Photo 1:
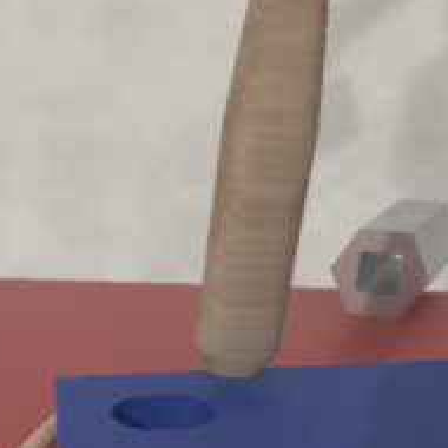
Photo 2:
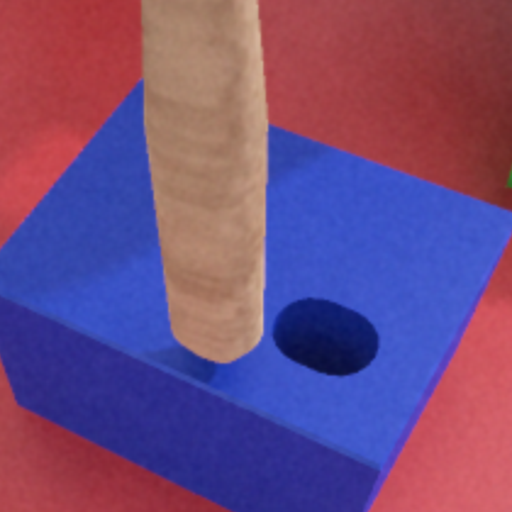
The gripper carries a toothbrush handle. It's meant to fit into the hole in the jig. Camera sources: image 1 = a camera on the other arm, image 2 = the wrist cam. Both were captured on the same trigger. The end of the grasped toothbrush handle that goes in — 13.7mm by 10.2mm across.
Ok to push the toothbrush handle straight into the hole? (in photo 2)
Not yet. Swing the toothbrush handle's top 4° to the right, pivoting on its lower end. Twist it 3° clockwise, as seen from its top. Shift the toothbrush handle 15.9 mm to the right and 5.2 mm away from the viewer. Then guide it straight in.

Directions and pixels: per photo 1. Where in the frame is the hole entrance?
[163, 411]

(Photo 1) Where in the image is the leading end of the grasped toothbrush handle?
[233, 369]

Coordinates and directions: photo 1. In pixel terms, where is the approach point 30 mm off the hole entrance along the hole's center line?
[169, 212]

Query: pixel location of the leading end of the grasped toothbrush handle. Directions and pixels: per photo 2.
[217, 344]

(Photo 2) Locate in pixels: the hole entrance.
[325, 336]

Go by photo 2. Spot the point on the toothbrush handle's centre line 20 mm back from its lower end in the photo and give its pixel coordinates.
[211, 241]

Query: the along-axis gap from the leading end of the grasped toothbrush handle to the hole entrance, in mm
2.1

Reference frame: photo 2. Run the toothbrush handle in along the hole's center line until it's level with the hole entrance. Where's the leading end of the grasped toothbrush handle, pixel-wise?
[217, 353]

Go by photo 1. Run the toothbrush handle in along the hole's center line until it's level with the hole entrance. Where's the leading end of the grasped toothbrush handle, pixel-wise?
[232, 381]

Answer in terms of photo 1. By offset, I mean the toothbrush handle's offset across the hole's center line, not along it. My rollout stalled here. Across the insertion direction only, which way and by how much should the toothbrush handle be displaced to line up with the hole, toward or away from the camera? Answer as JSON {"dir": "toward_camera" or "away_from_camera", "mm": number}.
{"dir": "toward_camera", "mm": 12.8}
